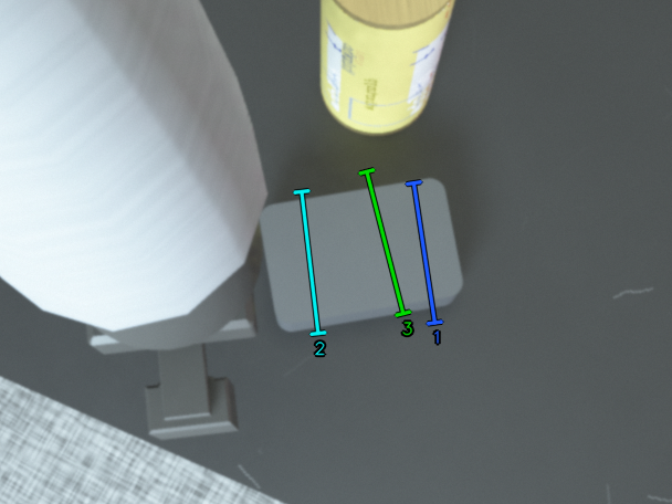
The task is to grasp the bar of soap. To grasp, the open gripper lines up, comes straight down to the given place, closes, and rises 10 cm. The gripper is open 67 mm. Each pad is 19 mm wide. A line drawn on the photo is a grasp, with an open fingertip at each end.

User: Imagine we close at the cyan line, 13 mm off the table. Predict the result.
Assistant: It's held firmly, and lifts cleanly.
